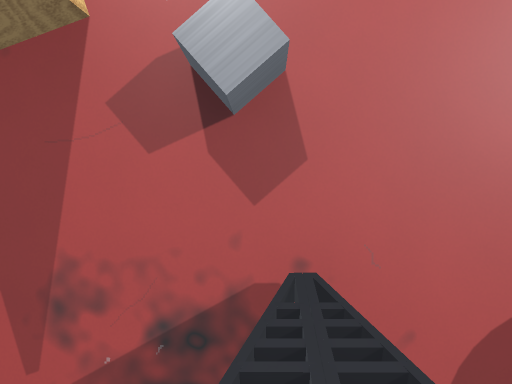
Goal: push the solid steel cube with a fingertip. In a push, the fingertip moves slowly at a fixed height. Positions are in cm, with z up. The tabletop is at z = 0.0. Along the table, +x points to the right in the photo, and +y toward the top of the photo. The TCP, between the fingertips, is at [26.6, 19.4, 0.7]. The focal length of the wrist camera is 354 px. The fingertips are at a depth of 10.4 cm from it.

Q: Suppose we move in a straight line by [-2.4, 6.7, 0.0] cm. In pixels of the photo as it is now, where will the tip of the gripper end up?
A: [220, 57]

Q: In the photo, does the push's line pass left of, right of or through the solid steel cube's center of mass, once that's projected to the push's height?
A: Left of it

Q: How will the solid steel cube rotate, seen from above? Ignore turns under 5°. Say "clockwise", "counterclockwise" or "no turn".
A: clockwise
